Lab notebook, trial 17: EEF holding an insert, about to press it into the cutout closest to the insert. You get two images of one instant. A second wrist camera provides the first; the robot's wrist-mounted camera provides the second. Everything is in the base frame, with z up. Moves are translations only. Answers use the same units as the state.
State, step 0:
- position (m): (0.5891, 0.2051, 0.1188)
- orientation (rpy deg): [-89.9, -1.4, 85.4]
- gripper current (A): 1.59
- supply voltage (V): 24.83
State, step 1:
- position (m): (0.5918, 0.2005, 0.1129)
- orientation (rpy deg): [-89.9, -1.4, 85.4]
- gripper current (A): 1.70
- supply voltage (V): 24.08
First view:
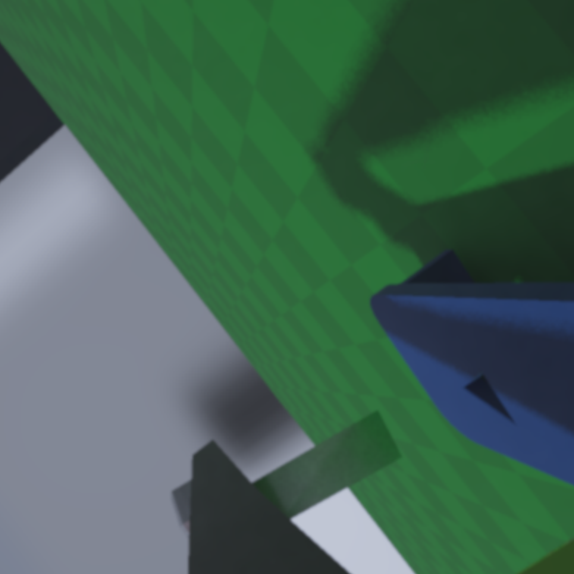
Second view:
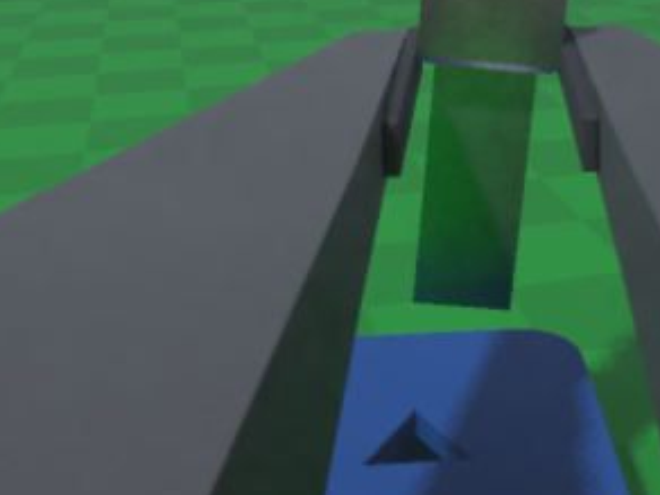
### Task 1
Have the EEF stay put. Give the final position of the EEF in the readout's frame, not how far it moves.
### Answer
(0.5918, 0.2005, 0.1129)

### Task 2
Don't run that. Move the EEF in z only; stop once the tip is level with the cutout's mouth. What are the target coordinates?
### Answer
(0.5918, 0.2005, 0.0924)

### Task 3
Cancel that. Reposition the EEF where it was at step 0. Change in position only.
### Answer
(-0.0027, 0.0046, 0.0059)
